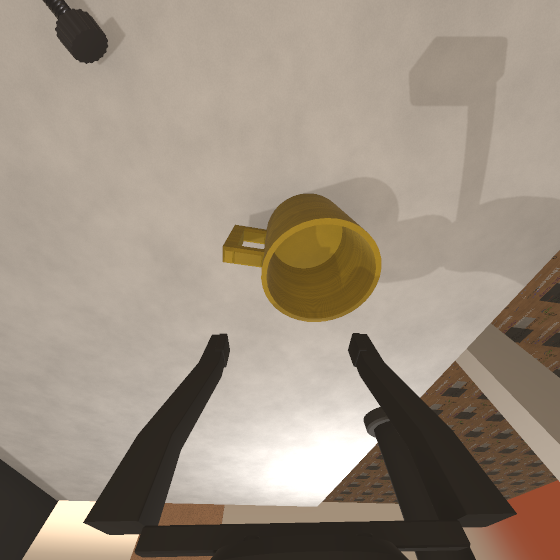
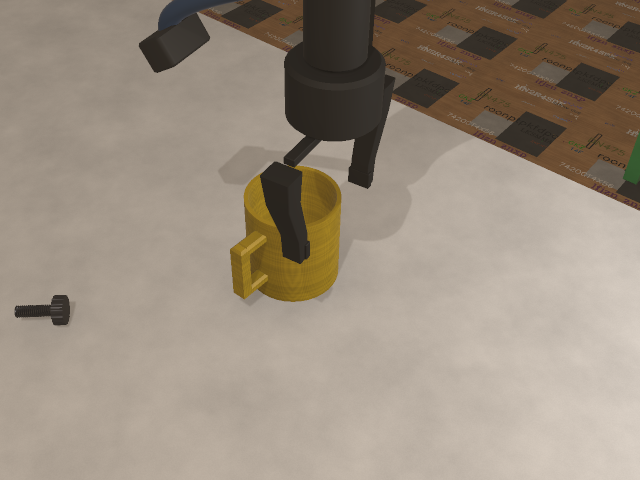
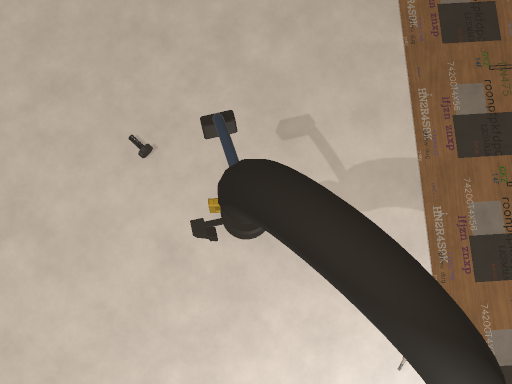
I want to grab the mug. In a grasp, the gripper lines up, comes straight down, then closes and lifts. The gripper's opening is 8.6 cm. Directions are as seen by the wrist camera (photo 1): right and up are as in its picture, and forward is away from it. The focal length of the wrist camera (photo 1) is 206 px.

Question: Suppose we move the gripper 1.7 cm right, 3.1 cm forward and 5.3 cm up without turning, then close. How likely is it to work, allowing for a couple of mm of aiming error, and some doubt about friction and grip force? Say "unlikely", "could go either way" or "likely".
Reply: likely

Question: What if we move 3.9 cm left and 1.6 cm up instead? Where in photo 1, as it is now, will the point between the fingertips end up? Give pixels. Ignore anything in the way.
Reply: (235, 320)

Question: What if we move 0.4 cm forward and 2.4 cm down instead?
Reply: (289, 373)

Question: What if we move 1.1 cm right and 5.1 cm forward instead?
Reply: (298, 325)

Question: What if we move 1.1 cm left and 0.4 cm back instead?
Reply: (273, 343)

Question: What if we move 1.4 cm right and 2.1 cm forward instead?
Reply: (305, 334)

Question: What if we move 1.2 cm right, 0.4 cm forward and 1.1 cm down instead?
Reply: (306, 355)

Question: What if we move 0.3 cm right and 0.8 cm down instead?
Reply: (293, 353)

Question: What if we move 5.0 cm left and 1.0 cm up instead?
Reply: (219, 328)
